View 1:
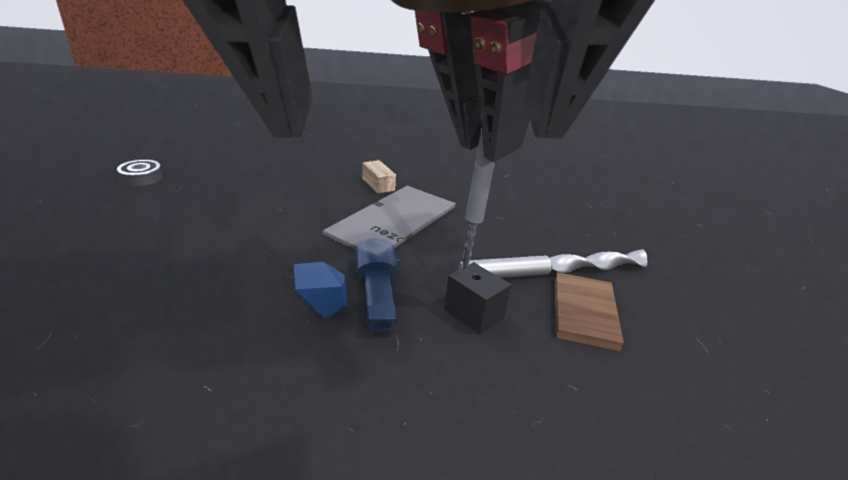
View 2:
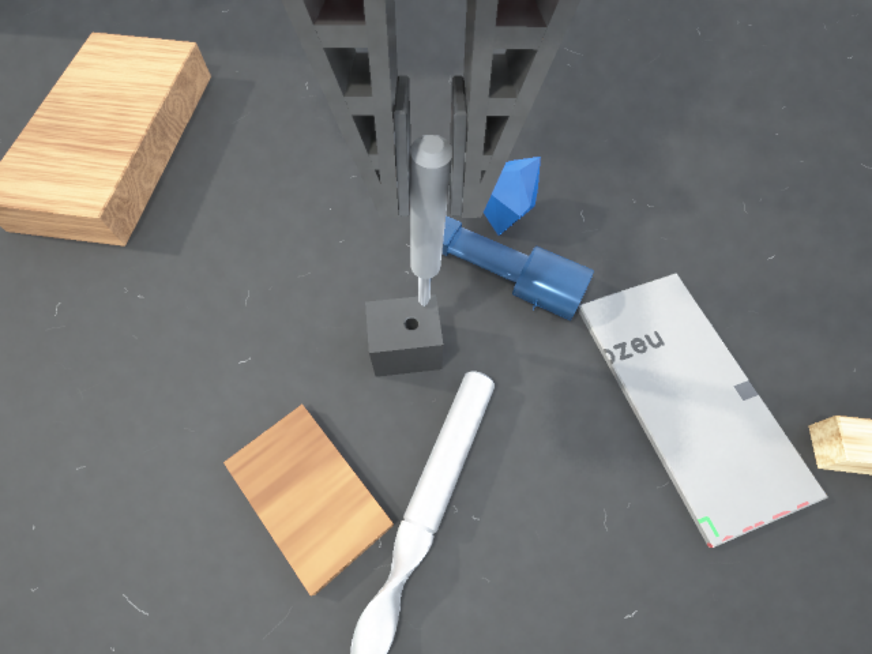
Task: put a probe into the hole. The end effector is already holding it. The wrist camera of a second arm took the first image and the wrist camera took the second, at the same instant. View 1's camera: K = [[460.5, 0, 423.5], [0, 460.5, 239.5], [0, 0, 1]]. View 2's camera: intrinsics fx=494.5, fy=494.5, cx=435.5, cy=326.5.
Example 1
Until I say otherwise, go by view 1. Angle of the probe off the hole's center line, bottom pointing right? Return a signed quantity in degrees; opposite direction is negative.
-2
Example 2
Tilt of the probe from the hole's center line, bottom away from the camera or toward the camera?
Toward
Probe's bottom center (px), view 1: (464, 271)
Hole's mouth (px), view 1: (476, 276)
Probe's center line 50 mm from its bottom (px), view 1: (481, 180)
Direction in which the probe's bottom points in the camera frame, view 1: [-0.13, 0.88, 0.45]
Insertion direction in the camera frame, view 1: [-0.08, 0.85, 0.52]
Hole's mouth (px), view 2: (411, 323)
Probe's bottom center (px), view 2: (423, 306)
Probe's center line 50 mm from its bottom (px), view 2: (427, 227)
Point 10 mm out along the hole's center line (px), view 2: (410, 309)
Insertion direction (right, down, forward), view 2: [-0.01, 0.45, 0.90]
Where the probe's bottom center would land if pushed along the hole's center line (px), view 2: (423, 310)
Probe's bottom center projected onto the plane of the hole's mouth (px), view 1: (463, 275)
